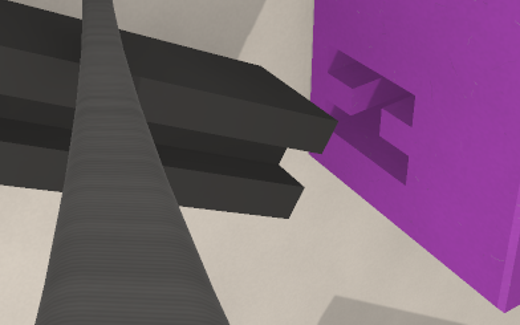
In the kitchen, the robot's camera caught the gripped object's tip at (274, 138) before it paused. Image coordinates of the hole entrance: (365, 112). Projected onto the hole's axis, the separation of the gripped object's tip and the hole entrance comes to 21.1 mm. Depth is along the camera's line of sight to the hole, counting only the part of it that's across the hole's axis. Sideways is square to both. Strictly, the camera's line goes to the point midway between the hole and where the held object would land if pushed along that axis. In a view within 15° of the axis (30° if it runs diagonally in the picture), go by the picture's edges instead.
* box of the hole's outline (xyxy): [325, 44, 414, 185]
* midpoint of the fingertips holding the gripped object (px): (93, 87)
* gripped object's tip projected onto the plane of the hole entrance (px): (358, 104)
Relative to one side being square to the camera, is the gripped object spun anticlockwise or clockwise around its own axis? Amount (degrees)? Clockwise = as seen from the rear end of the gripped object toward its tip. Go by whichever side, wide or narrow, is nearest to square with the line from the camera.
clockwise, 25°
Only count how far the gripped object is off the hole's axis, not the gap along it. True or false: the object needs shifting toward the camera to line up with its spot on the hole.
True
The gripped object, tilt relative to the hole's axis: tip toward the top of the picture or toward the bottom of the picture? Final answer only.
down
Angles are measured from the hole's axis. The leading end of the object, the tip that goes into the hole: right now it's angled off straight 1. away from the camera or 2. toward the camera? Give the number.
1
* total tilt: 31°
